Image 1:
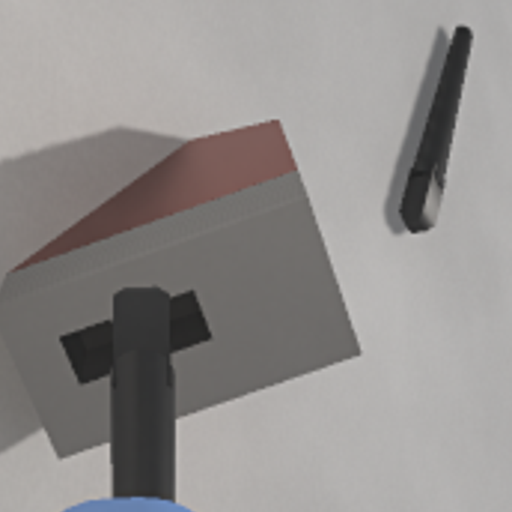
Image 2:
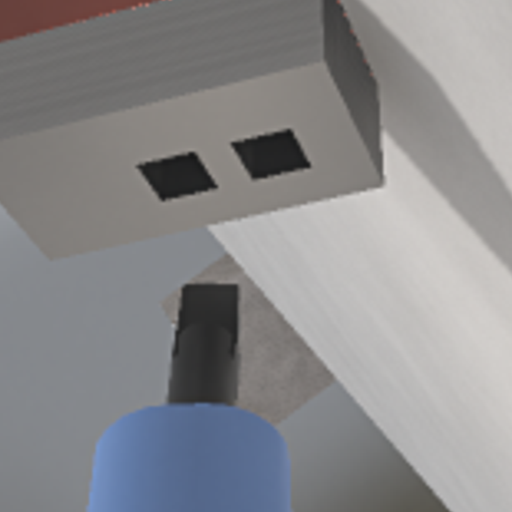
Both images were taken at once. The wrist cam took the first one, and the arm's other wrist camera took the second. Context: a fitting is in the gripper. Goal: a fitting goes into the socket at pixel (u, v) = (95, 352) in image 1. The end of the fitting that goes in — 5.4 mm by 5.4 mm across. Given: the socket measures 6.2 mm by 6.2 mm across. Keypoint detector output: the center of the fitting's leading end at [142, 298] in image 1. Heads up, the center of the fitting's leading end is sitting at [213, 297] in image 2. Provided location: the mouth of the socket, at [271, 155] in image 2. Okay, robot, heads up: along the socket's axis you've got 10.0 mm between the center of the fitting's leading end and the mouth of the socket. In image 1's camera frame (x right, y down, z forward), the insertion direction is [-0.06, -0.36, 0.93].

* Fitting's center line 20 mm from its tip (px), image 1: [143, 454]
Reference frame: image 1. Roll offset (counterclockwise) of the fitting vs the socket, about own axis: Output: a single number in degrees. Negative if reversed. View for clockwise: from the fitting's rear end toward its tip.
-20
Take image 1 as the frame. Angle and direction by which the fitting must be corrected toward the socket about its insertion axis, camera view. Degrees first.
20° counterclockwise
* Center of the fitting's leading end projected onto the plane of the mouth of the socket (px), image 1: [145, 269]
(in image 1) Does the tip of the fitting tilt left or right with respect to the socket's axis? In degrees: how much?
Left, 5°
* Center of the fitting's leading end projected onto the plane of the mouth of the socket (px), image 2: [215, 215]
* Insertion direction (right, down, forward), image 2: [-0.04, -0.81, 0.58]
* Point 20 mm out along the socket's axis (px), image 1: [81, 427]
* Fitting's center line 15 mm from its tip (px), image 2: [203, 386]
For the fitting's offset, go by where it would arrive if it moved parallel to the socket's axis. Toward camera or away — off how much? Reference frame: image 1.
10.4 mm toward the camera.
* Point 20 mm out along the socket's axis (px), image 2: [272, 332]
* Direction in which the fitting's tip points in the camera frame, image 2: [-0.03, -0.49, 0.87]
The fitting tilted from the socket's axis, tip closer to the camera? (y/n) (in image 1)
Yes
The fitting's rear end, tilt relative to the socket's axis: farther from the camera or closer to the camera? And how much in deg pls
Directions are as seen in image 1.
Farther, 25°
